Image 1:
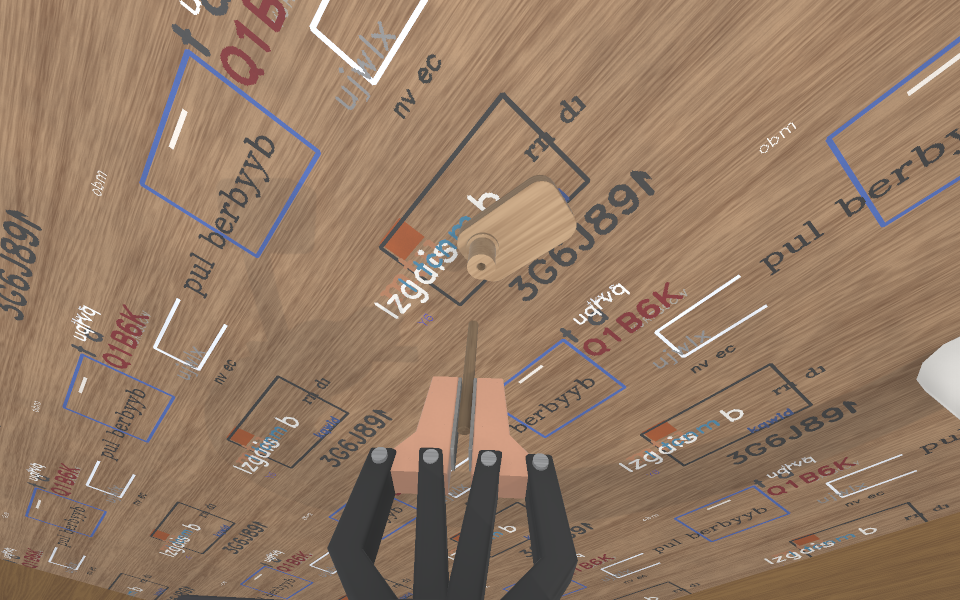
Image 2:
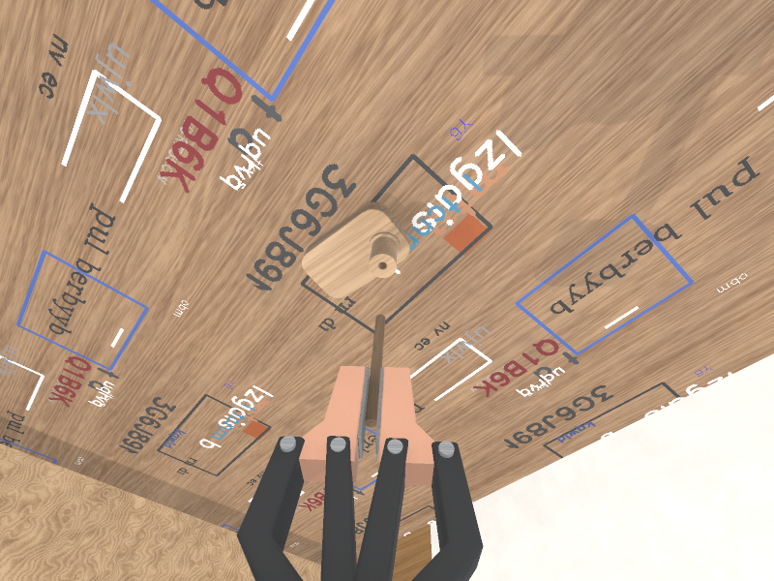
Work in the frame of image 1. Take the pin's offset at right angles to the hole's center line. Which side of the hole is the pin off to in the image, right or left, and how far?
Left, 1.5 mm

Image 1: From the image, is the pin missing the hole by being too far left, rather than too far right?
Yes

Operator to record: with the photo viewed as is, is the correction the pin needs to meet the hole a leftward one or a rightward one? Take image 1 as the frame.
Rightward

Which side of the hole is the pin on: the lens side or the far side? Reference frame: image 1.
the far side

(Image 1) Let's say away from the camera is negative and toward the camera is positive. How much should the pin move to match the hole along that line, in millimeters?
+1.7 mm
